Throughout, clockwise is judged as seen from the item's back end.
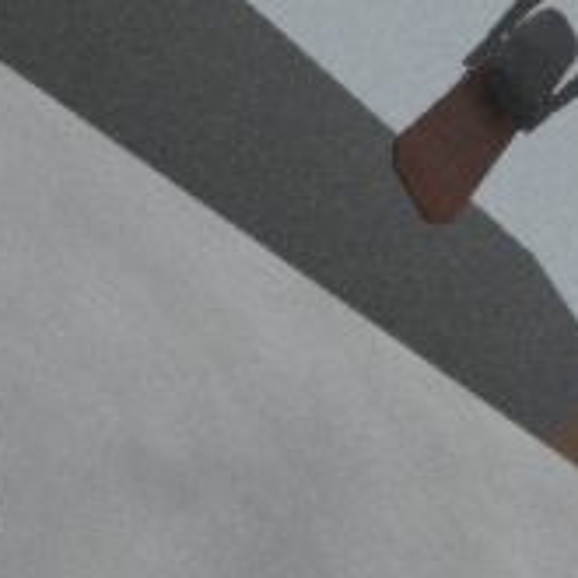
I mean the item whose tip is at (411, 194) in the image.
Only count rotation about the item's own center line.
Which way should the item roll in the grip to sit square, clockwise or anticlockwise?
clockwise

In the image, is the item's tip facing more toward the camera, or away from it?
toward

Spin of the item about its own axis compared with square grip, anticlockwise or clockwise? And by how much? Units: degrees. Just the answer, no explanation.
anticlockwise, 12°
